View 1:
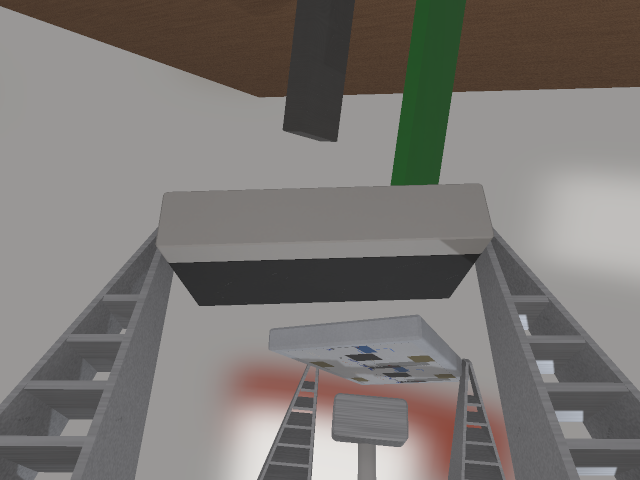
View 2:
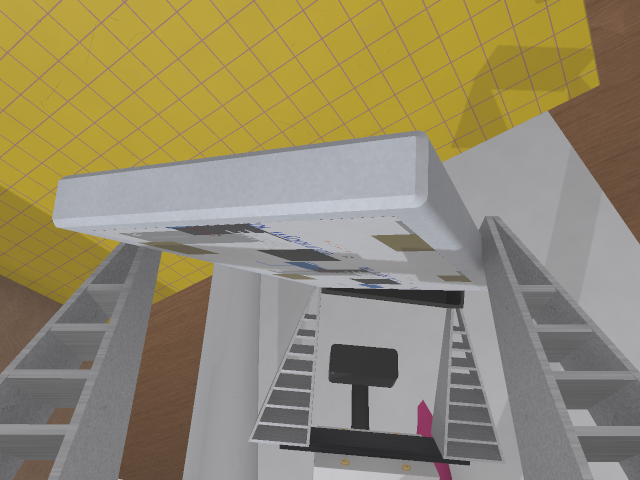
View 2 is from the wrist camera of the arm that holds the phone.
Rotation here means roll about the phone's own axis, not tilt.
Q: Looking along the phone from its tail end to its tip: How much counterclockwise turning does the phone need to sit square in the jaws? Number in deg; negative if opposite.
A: 4
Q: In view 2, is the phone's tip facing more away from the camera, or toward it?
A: away
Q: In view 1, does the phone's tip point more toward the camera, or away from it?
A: toward
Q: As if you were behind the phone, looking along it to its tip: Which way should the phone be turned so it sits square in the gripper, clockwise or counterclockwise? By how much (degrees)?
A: counterclockwise, 4°
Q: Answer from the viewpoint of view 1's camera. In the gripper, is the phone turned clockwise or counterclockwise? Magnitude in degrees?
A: counterclockwise, 4°
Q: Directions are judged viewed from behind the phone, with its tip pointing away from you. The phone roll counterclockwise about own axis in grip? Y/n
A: no
